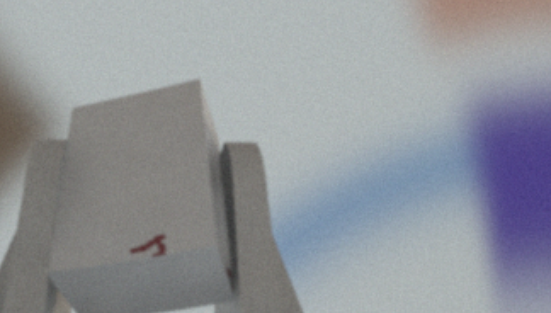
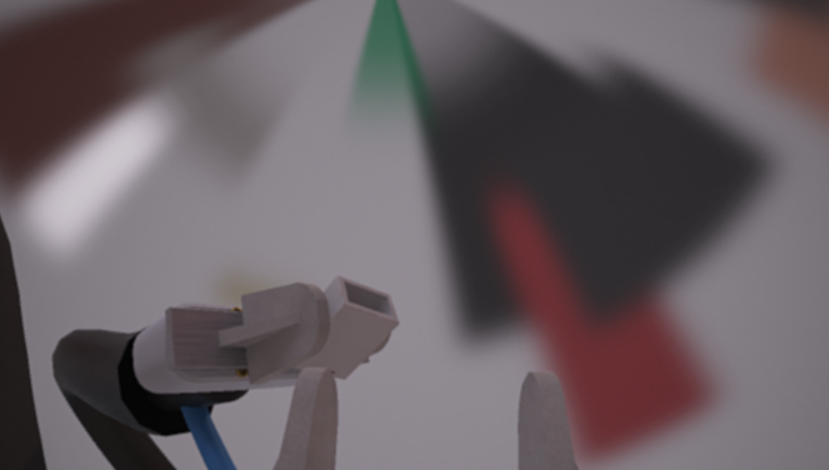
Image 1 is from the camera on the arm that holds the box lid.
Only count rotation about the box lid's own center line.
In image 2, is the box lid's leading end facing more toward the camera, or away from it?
Toward
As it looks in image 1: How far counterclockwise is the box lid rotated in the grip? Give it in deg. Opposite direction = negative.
18
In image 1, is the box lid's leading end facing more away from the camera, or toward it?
Away
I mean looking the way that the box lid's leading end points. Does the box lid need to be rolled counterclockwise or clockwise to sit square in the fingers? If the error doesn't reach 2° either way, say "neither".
Clockwise
